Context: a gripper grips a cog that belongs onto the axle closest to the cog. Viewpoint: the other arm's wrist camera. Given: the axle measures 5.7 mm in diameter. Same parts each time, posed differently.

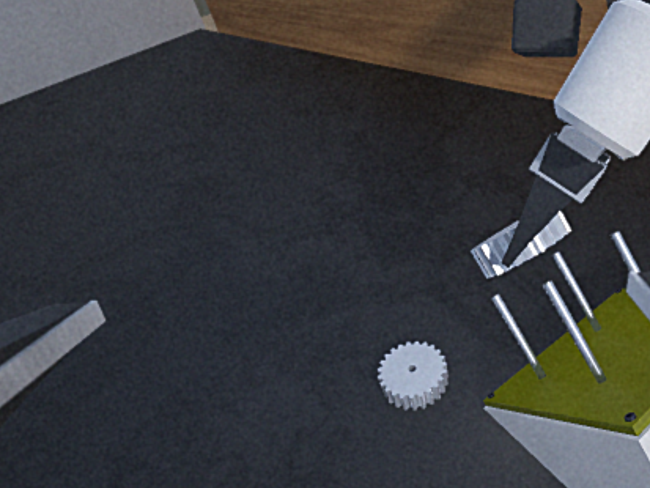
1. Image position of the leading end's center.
(527, 253)

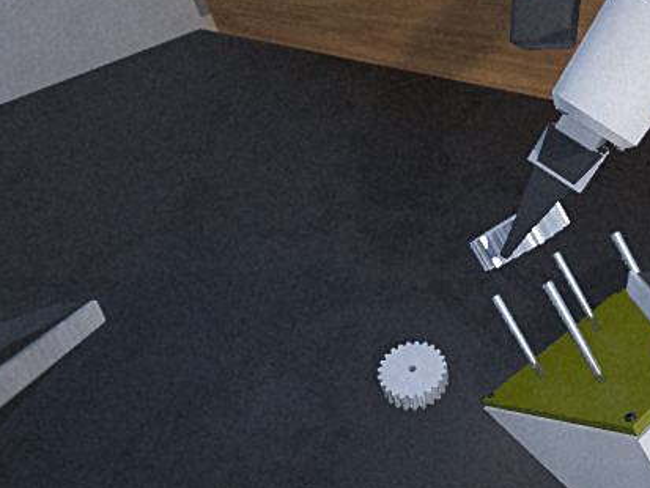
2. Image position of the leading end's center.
(525, 246)

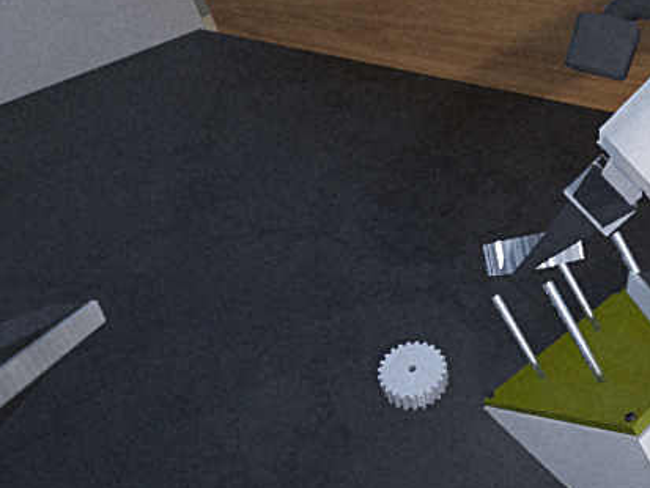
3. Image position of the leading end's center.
(534, 266)

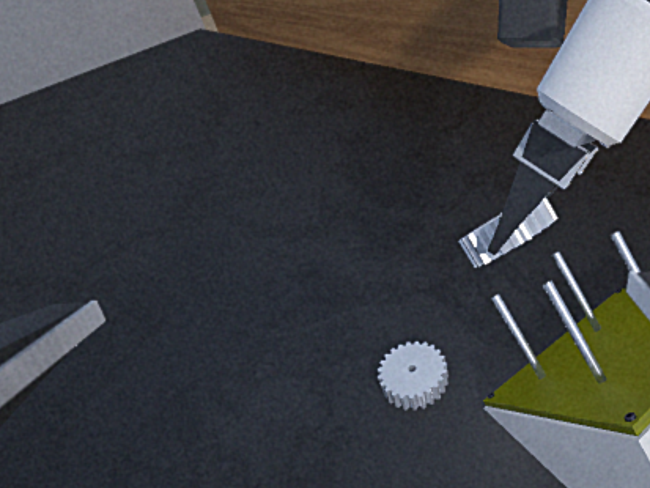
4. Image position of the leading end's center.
(514, 242)

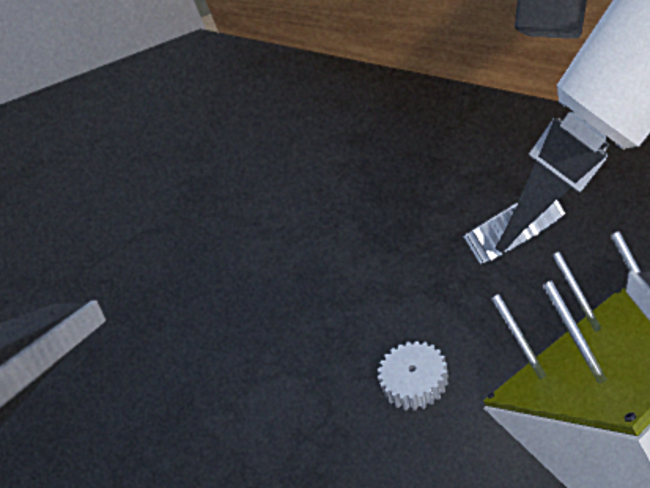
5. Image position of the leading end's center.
(520, 238)

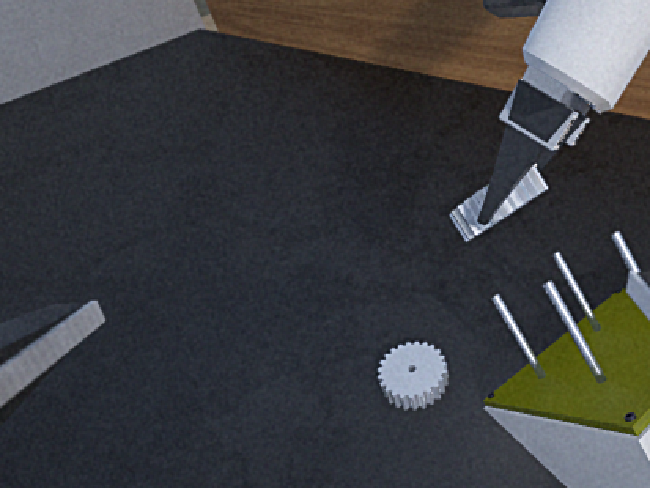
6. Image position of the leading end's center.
(506, 215)

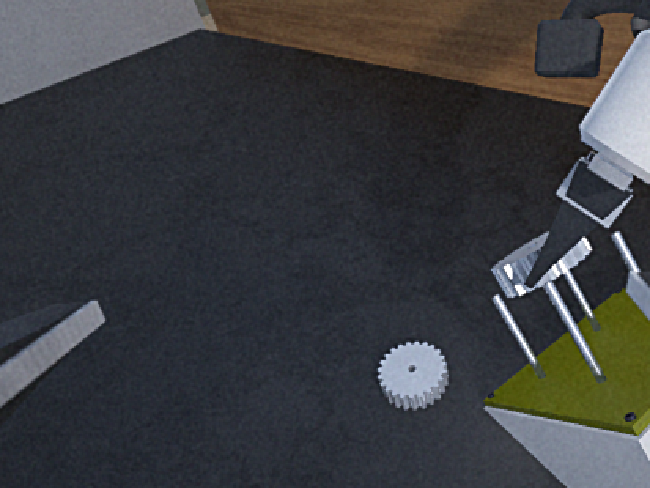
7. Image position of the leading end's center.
(547, 272)

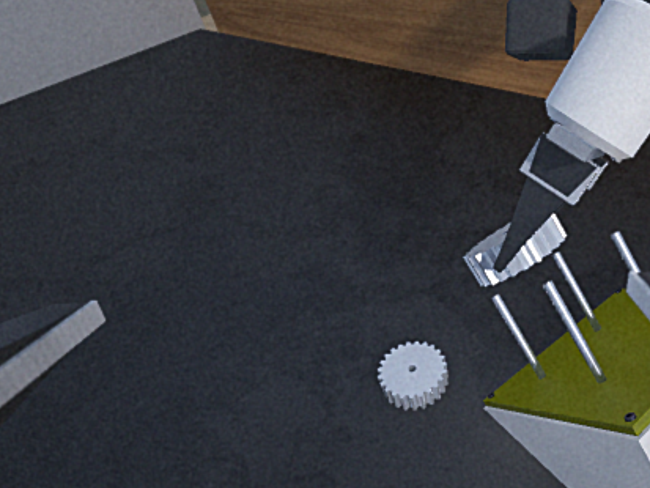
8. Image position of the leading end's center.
(521, 259)
